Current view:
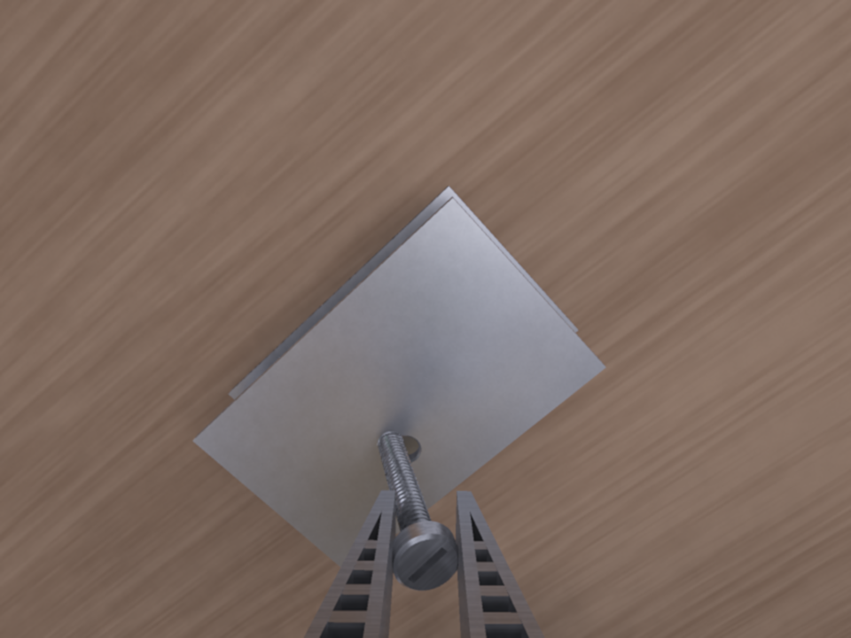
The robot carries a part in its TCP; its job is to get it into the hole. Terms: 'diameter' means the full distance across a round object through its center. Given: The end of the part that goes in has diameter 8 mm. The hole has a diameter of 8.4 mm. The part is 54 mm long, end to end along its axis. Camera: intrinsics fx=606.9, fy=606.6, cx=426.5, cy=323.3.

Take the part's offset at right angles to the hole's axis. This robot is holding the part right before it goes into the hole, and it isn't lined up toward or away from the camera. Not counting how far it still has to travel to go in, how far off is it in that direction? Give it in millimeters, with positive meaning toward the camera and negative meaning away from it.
+2.5 mm
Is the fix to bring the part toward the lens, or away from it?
Away from the lens, 2.5 mm.
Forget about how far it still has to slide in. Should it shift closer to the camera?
No
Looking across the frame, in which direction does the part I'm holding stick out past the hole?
To the left.
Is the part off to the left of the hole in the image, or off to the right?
It's off to the left.
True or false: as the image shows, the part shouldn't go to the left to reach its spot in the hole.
True
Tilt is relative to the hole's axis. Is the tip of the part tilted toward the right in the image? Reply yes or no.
no
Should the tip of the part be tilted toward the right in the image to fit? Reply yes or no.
yes
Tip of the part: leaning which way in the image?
Left
